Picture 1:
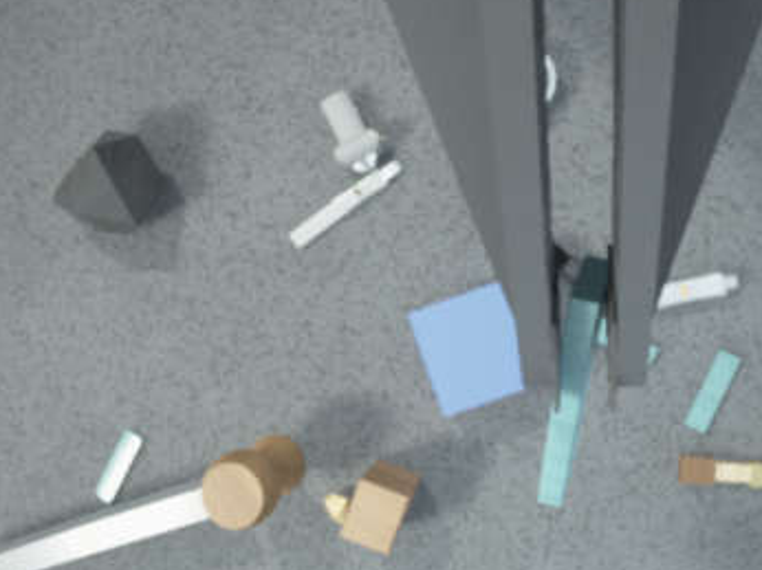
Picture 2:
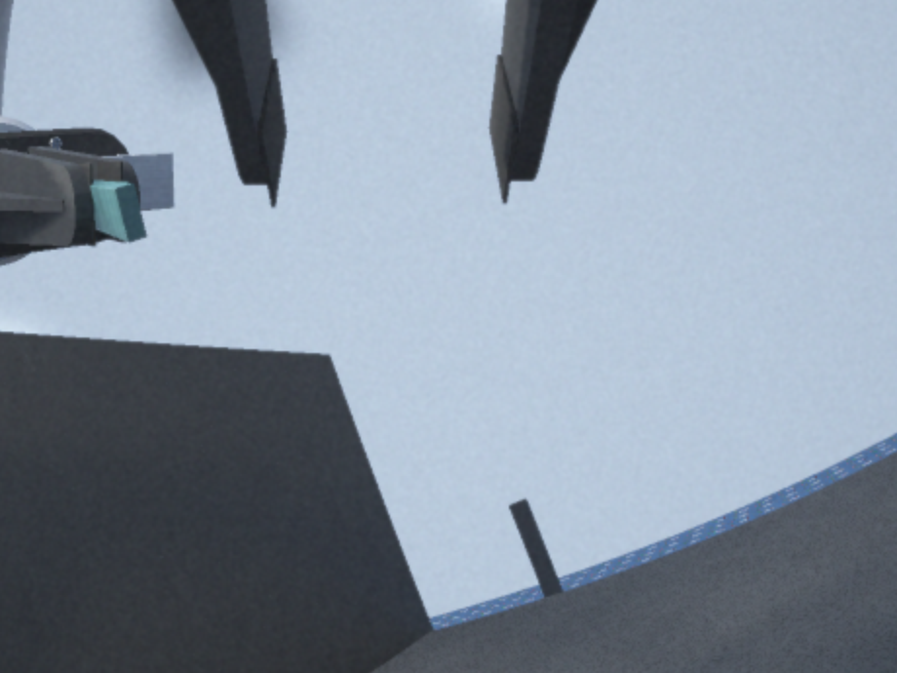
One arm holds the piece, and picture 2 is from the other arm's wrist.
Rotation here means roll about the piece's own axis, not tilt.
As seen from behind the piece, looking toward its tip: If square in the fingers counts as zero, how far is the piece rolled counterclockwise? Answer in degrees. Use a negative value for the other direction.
-12
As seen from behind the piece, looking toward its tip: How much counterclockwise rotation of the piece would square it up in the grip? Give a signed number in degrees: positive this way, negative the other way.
12
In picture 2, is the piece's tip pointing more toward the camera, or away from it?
toward
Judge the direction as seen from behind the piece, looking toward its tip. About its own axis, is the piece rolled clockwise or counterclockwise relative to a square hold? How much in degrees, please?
12 degrees clockwise
